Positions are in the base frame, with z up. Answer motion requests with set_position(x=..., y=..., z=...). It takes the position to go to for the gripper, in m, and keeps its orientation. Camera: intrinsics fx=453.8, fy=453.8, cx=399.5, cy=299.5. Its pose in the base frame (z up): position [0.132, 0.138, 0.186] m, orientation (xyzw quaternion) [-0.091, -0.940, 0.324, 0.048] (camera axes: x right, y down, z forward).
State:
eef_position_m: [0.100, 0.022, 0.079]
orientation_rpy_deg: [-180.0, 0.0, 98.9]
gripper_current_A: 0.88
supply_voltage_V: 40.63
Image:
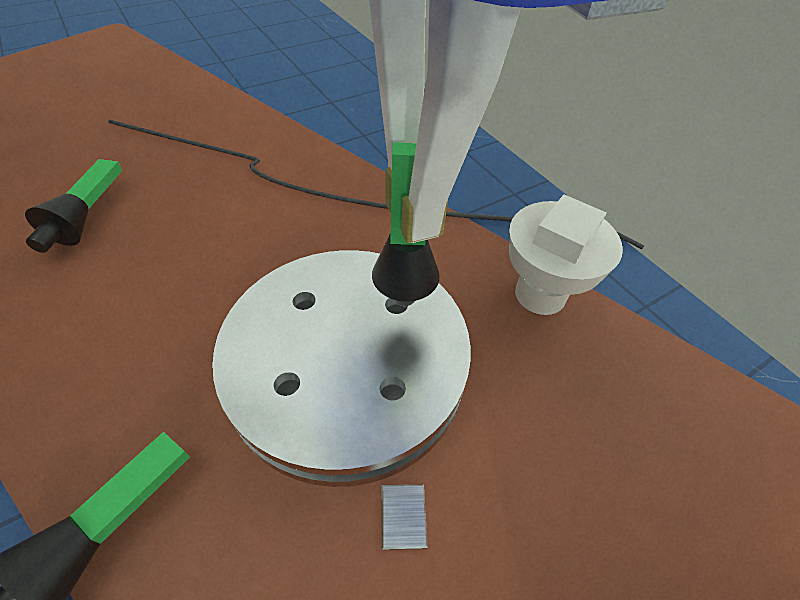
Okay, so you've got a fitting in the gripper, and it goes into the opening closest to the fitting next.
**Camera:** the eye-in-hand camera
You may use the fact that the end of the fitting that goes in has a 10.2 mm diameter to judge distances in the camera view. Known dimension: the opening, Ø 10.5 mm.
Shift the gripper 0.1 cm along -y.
set_position(x=0.100, y=0.021, z=0.079)

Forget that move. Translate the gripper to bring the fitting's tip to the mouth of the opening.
set_position(x=0.101, y=0.014, z=0.064)
